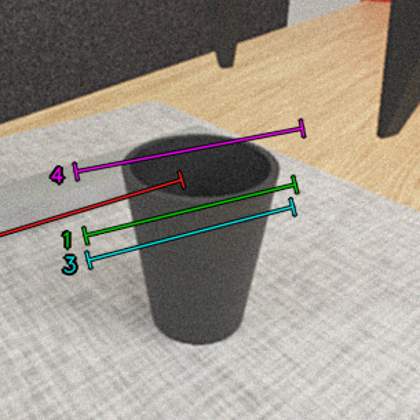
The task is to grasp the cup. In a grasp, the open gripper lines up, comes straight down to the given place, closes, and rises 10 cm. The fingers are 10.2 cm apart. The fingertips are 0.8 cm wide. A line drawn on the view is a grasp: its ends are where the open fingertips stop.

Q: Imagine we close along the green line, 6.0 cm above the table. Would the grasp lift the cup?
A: Yes.
